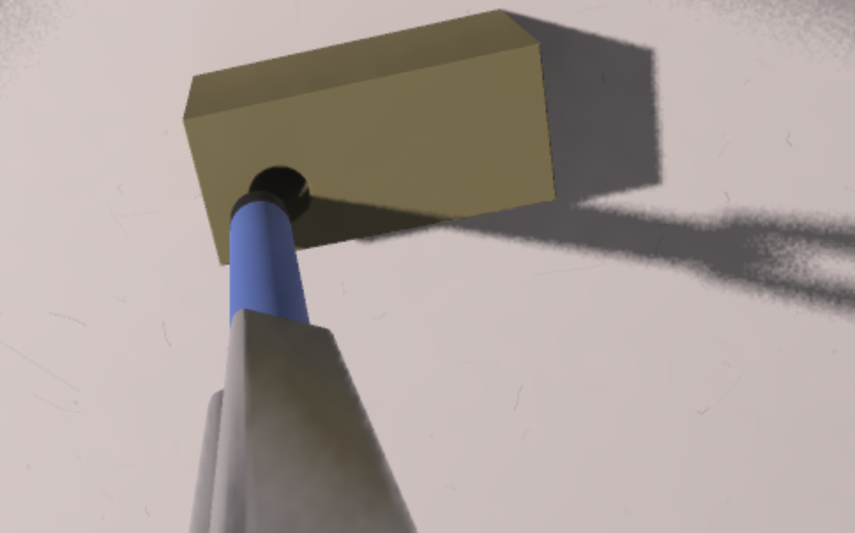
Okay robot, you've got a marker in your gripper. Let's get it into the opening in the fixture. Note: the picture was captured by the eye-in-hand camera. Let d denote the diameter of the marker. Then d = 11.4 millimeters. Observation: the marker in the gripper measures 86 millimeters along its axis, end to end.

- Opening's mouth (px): [280, 195]
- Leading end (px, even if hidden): [259, 217]
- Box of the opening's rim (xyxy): [250, 167, 310, 223]
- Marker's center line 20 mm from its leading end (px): [262, 249]
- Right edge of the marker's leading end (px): [283, 216]
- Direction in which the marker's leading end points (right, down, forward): [-0.01, -0.30, 0.95]
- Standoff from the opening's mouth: 2 mm
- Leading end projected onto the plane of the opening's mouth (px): [259, 213]
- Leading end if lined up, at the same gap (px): [280, 199]
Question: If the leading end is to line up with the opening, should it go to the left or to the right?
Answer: Right
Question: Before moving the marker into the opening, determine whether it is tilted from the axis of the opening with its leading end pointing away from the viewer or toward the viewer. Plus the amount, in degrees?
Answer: 6° away
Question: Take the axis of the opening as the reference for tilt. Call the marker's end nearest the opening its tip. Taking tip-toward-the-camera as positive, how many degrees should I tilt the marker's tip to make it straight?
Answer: 6 degrees
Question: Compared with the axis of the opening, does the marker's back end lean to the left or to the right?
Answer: Right
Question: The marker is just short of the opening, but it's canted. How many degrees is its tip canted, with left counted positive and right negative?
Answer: +2°
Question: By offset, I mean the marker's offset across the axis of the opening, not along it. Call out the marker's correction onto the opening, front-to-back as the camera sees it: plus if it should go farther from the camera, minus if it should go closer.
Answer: -4 mm
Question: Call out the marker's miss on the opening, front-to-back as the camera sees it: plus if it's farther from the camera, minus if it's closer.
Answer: +4 mm
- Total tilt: 7°
